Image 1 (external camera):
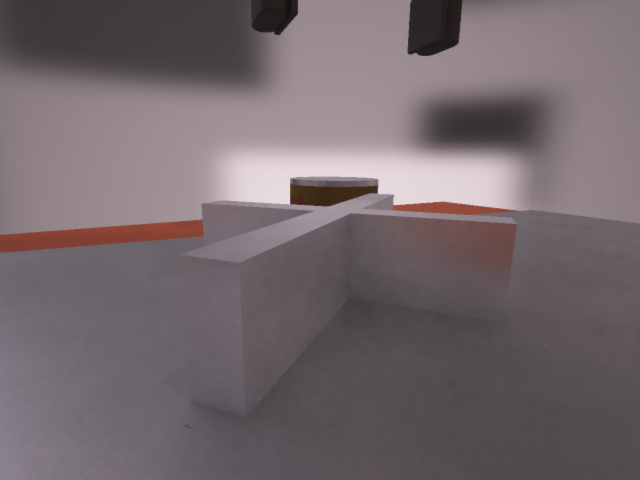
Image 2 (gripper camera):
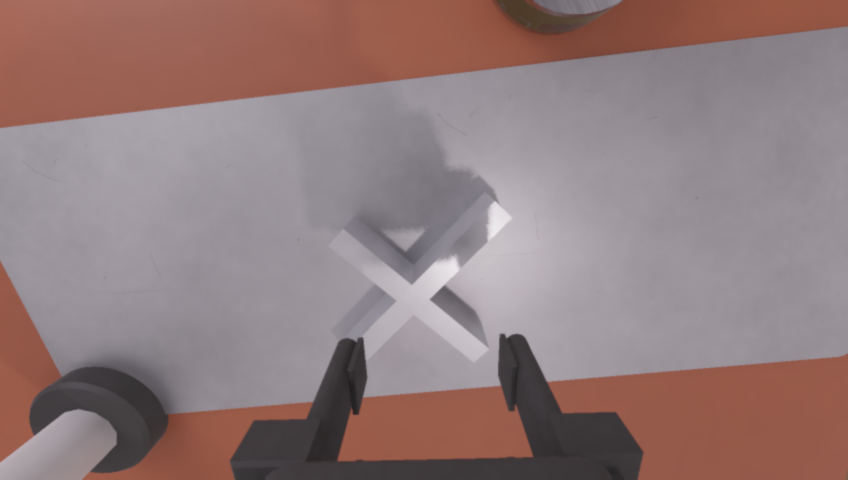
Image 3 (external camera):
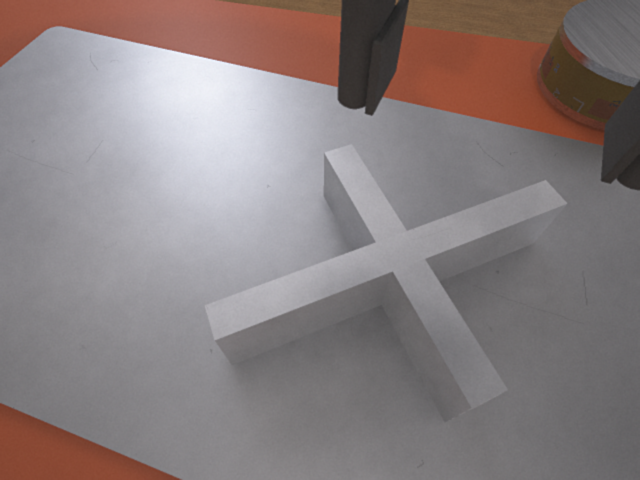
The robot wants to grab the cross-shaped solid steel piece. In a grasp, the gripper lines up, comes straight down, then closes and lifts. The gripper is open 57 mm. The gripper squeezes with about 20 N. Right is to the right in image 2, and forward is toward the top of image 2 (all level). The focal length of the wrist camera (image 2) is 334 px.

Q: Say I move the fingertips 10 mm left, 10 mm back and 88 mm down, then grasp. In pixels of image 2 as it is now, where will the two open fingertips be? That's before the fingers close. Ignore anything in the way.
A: (374, 288) and (456, 285)

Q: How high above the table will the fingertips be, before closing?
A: 8 mm

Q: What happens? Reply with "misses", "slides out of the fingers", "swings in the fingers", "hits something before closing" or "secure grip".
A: secure grip

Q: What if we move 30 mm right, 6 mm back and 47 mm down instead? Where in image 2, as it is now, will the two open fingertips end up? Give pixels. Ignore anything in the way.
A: (432, 313) and (533, 311)

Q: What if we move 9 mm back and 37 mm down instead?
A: (378, 328) and (482, 325)

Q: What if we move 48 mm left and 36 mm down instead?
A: (287, 313) and (393, 311)

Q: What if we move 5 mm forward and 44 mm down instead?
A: (378, 299) and (482, 297)
